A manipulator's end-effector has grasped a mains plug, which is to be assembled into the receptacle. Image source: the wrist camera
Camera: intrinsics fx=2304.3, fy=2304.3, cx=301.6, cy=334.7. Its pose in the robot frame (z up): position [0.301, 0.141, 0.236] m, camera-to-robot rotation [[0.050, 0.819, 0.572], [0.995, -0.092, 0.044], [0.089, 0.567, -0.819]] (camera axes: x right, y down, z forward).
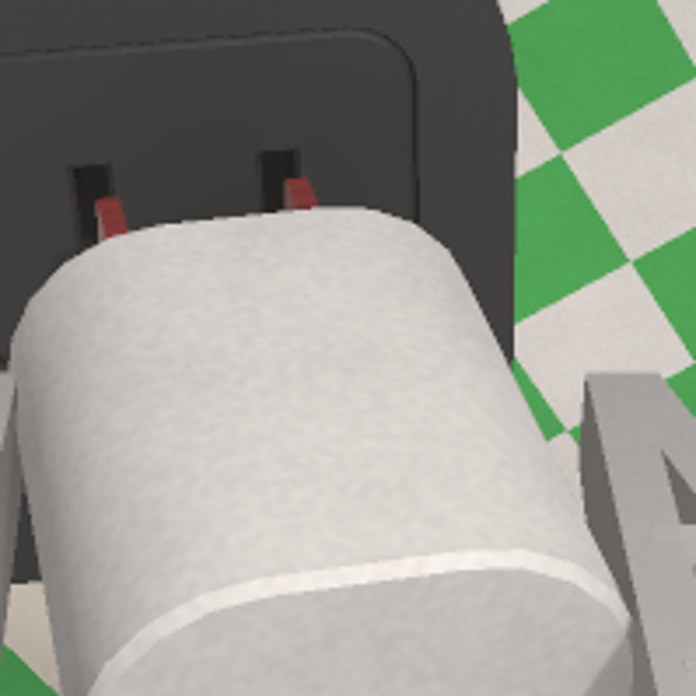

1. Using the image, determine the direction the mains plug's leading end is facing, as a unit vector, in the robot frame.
[0.01, -0.12, -0.99]
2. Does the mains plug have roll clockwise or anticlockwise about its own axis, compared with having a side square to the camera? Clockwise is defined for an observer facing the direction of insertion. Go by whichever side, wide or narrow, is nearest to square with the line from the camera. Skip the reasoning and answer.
Clockwise
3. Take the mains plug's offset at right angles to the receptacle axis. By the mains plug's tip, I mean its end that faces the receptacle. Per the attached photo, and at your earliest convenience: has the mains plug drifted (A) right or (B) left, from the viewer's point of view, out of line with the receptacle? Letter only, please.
A
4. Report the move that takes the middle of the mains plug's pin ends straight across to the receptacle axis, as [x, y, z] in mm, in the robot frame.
[0.2, -0.9, 0.0]
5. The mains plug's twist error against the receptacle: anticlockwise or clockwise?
The twist error is clockwise.
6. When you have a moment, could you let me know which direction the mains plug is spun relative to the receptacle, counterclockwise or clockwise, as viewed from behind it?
Clockwise
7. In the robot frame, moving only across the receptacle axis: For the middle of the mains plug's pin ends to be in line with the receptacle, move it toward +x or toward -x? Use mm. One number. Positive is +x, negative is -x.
0
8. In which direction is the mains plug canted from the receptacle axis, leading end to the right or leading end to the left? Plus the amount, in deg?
7° left
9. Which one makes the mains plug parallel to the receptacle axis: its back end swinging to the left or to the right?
Left
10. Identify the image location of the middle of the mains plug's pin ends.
(202, 225)
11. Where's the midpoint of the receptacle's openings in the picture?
(187, 207)
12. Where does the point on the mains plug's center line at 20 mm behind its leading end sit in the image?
(258, 394)
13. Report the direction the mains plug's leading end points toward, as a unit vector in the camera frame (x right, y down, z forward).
[-0.20, -0.55, 0.81]
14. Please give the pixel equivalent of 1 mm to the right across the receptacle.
14.7
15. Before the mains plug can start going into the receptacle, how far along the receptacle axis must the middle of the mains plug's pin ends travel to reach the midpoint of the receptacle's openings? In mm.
3 mm
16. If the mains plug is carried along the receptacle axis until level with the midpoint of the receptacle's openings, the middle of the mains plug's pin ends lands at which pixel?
(200, 204)
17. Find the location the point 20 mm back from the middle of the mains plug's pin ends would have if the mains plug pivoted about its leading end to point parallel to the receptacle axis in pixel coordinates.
(220, 401)
